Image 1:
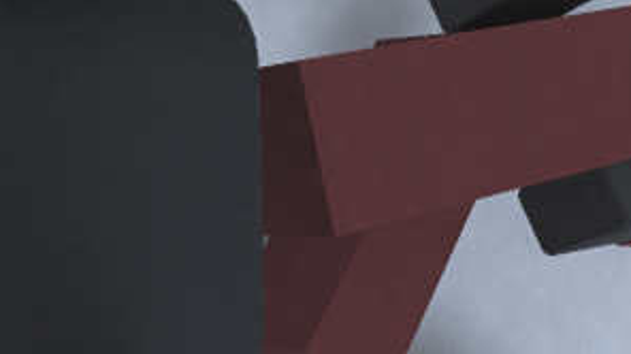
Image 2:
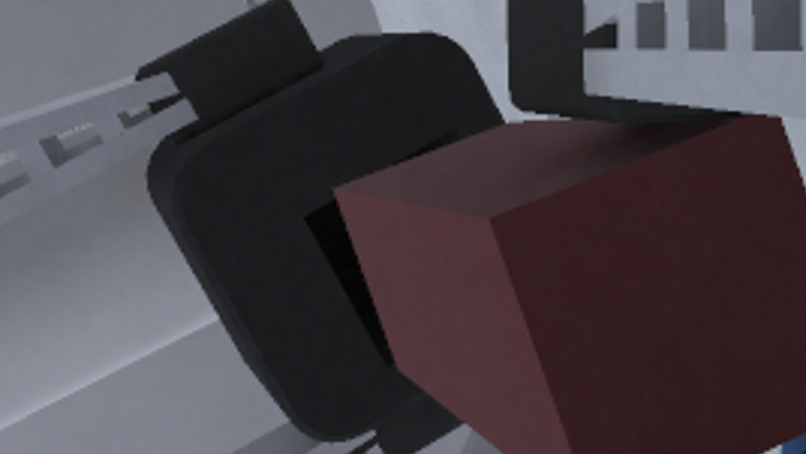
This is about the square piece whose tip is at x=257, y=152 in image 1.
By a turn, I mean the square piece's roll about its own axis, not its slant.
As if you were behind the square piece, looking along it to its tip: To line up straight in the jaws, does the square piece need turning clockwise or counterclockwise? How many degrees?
17° clockwise
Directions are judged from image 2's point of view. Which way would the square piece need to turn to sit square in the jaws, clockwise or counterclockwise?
clockwise
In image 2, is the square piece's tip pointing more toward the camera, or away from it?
away
